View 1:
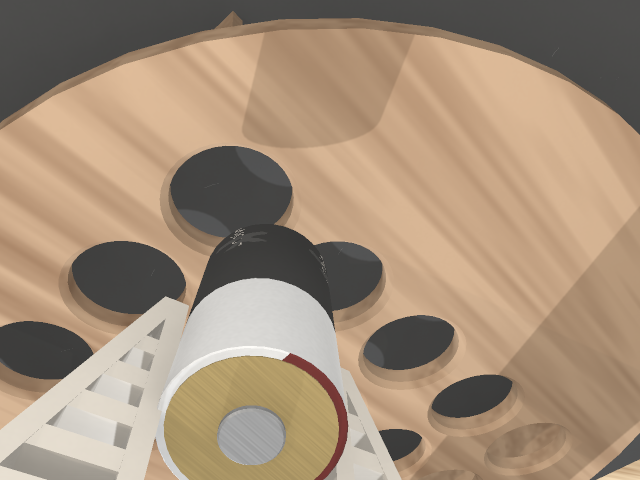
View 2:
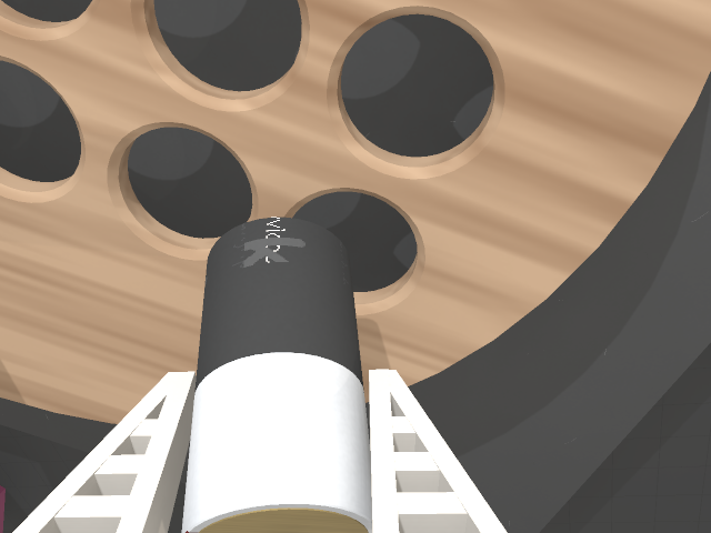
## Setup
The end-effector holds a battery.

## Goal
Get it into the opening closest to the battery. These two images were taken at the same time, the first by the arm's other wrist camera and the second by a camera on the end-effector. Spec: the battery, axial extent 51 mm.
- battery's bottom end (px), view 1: (266, 281)
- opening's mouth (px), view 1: (231, 205)
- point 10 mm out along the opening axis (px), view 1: (231, 232)
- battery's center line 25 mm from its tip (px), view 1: (260, 339)
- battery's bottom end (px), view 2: (279, 267)
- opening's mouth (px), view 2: (349, 255)
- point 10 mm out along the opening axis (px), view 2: (342, 283)
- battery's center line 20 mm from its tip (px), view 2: (280, 358)
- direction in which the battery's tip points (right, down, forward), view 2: [-0.08, -0.73, 0.67]
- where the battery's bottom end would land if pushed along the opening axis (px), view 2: (294, 228)
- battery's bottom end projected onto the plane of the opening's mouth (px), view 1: (264, 240)
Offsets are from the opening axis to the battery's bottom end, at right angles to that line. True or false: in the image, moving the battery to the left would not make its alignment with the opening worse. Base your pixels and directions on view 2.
False
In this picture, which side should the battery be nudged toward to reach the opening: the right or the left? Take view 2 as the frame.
It should be nudged toward the right.
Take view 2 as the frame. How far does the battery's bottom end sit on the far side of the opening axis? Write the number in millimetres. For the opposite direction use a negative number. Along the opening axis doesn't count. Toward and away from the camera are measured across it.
-2
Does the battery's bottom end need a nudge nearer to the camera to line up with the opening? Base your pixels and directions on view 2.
no
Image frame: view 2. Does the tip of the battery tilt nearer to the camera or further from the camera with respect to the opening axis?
nearer
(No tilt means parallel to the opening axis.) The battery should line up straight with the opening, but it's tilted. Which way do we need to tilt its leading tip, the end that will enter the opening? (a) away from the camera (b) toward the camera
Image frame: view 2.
a
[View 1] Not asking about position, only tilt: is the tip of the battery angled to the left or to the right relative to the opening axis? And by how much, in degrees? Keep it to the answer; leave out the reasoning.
4° right
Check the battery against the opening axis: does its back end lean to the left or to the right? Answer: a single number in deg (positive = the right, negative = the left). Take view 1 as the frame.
-4
